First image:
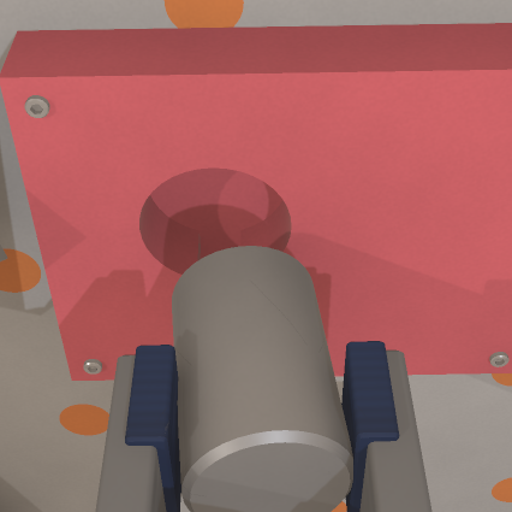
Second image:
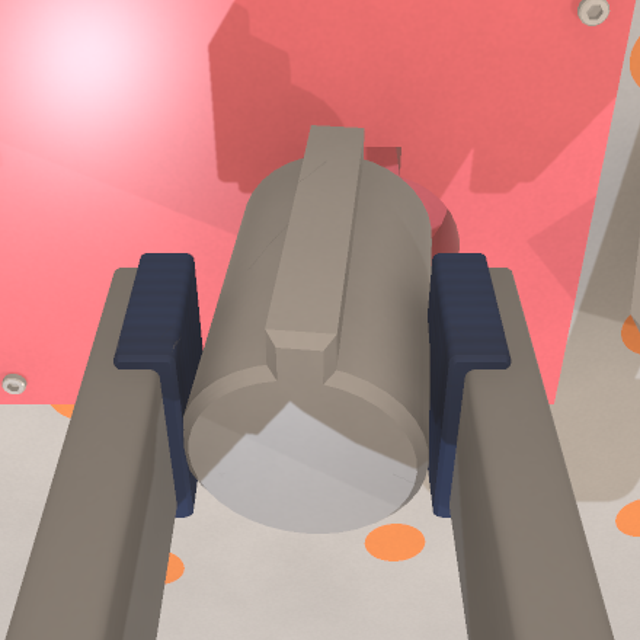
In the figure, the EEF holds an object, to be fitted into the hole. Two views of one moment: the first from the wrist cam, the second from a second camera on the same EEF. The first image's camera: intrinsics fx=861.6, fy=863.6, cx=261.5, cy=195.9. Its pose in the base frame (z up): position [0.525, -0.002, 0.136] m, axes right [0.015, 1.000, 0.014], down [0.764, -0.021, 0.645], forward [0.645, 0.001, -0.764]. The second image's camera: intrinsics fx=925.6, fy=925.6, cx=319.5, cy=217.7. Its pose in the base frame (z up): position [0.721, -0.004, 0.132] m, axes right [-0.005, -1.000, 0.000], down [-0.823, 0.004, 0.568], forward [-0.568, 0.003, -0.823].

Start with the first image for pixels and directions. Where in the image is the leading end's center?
[242, 294]
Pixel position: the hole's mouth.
[215, 227]
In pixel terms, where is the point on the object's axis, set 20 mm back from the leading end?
[254, 377]
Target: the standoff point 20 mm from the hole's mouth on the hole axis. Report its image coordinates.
[212, 306]
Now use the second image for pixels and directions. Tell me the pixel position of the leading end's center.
[337, 230]
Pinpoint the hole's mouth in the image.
[367, 250]
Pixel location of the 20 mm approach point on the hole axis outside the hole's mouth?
[373, 337]
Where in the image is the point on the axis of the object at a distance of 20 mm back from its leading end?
[322, 324]
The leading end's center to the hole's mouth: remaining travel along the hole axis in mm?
8.2 mm
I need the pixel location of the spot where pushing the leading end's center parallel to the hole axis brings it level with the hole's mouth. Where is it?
[336, 198]
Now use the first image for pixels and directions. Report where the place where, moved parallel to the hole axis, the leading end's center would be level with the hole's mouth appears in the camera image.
[242, 264]
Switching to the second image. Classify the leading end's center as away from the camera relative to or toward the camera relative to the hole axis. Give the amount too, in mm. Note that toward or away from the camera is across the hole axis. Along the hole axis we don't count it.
10.0 mm toward
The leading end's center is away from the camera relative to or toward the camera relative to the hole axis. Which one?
toward
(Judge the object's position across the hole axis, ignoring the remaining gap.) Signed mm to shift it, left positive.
-4.3 mm
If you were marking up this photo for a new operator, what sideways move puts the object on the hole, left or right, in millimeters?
Right, 4.3 mm
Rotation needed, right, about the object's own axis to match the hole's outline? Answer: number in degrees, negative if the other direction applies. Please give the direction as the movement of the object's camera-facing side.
0
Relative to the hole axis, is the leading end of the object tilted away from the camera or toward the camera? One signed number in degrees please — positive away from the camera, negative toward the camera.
-1
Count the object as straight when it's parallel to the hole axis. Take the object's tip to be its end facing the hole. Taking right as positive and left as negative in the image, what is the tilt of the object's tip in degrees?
6°
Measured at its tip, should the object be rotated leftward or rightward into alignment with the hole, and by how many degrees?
Leftward, 6°
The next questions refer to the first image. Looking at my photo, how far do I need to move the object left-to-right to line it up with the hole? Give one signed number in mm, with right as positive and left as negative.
-5.4 mm
